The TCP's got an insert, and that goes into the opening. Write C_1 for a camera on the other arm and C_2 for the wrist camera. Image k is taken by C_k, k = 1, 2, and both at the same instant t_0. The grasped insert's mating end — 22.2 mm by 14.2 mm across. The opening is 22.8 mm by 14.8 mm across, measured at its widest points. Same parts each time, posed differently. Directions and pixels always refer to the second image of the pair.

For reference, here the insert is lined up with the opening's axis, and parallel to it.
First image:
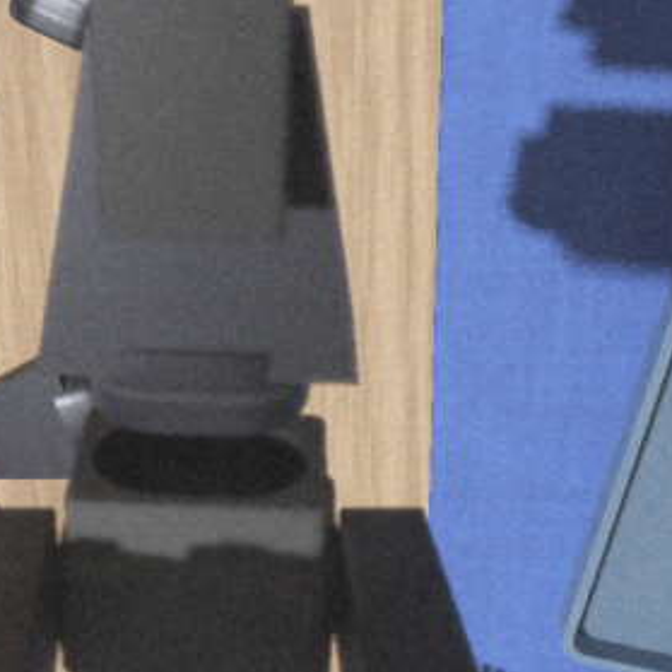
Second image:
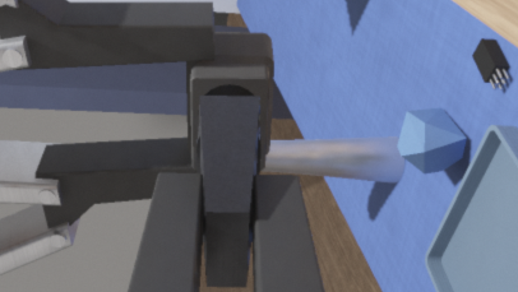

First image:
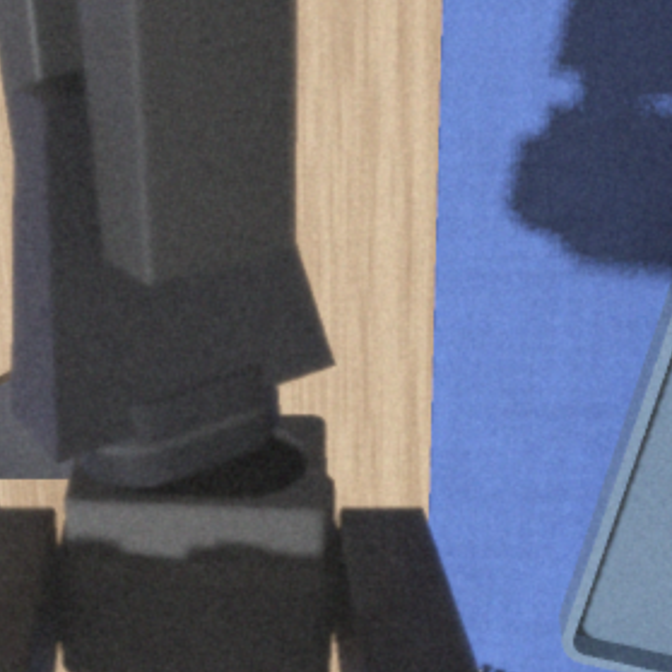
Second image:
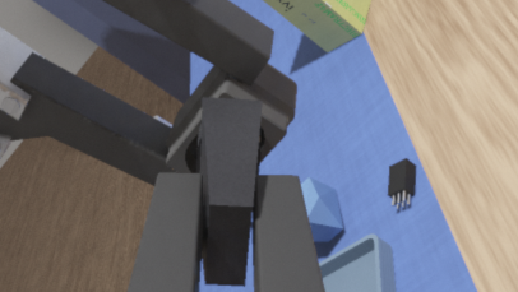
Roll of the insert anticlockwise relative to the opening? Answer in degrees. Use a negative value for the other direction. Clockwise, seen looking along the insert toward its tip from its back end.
31

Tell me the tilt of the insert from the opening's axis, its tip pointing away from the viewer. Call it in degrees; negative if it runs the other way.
5

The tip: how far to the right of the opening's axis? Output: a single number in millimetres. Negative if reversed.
0.8
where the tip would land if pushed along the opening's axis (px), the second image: (229,143)

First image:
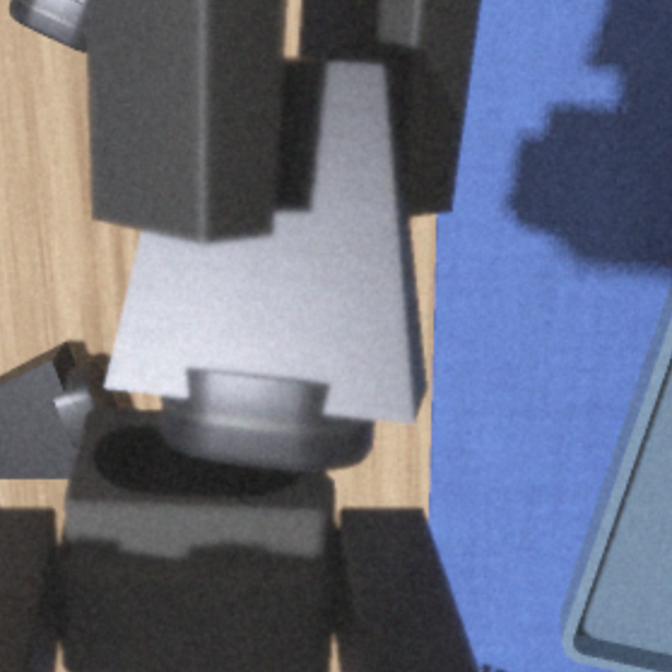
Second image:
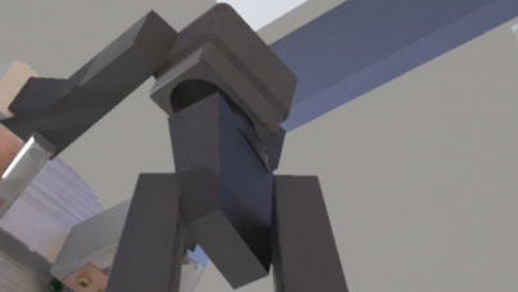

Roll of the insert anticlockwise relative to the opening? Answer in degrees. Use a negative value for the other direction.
-12

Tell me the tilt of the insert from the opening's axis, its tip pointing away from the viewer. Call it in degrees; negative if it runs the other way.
12

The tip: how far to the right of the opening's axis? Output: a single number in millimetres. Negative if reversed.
5.6
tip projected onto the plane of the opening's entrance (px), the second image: (230,136)

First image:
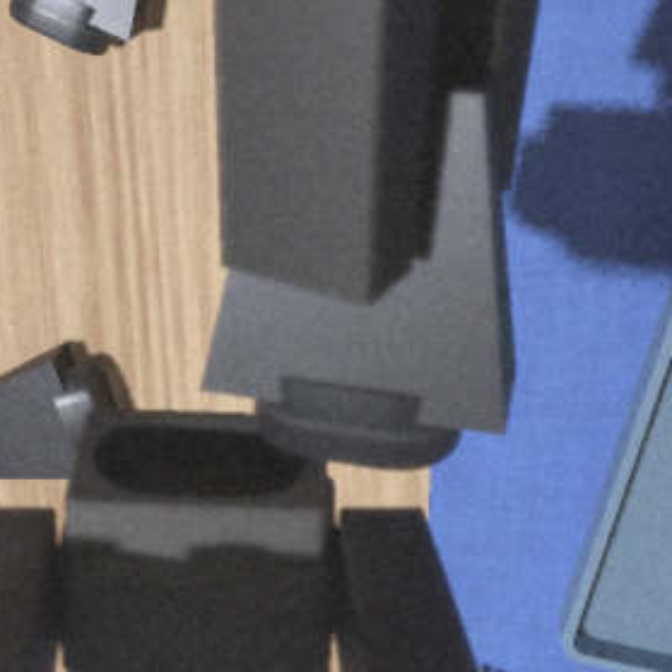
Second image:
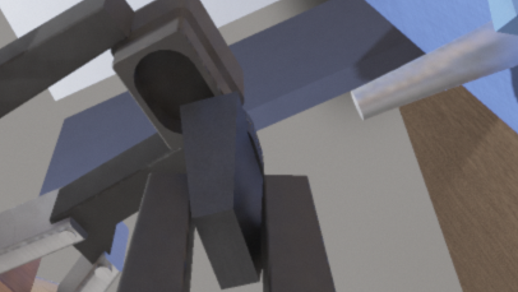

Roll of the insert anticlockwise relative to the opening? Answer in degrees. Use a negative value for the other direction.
-13

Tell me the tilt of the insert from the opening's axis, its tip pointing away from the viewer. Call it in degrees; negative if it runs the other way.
0

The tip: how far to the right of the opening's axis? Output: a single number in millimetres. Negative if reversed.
12.9
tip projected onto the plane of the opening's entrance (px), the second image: (228,139)

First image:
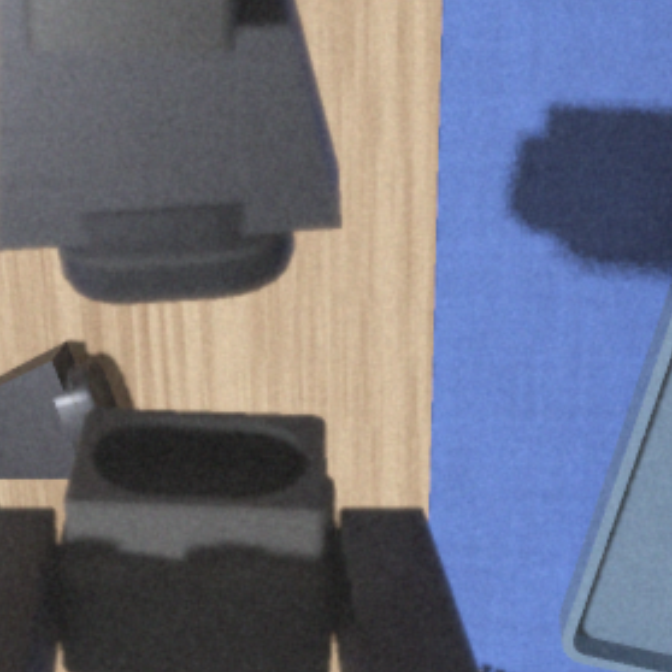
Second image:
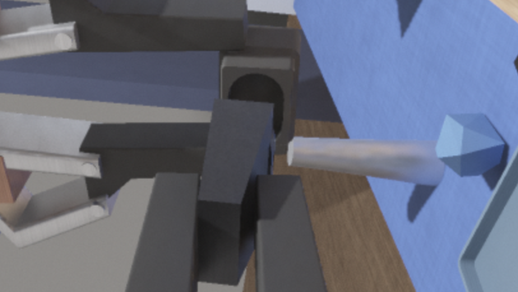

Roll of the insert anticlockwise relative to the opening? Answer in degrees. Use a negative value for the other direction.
0

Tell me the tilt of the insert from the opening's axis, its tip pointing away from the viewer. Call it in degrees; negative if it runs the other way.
5

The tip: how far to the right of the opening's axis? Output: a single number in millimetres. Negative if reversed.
-1.2
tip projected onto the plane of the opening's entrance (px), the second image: (251,105)
